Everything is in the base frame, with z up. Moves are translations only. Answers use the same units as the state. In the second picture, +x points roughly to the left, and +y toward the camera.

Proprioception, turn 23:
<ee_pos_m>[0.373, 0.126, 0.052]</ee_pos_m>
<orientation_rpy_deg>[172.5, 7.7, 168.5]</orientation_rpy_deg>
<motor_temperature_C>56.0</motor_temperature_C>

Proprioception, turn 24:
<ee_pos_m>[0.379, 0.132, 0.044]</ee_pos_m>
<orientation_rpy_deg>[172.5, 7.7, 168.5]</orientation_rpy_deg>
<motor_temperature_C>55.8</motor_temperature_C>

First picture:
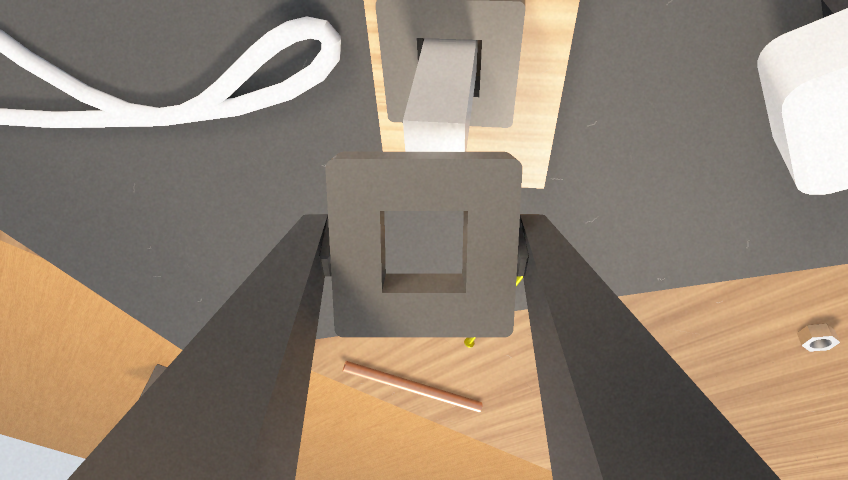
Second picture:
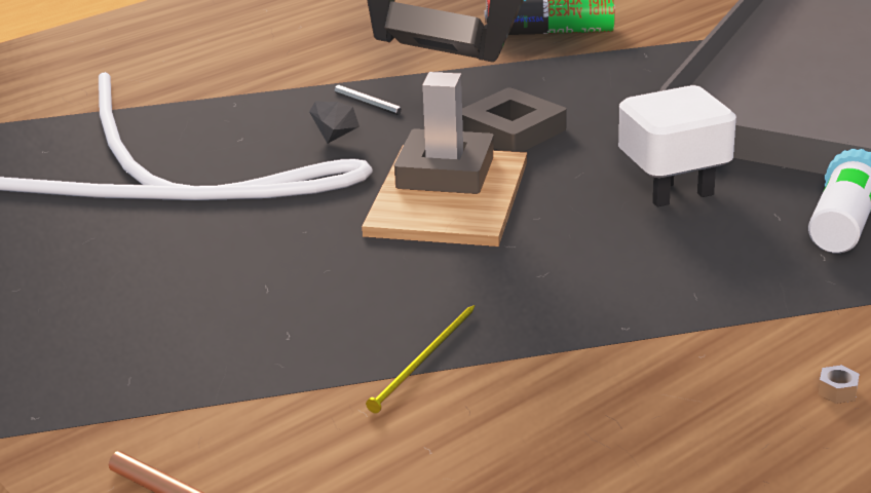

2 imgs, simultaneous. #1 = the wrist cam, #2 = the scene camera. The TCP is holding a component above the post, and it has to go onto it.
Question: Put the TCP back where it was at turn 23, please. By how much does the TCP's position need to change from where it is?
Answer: [-0.006, -0.006, 0.008]
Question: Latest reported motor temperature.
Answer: 55.8 C
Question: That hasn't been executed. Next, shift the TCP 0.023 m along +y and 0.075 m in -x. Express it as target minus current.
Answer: [-0.075, 0.023, 0.000]
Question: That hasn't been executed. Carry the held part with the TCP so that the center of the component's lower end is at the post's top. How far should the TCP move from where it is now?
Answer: [-0.002, -0.009, -0.020]
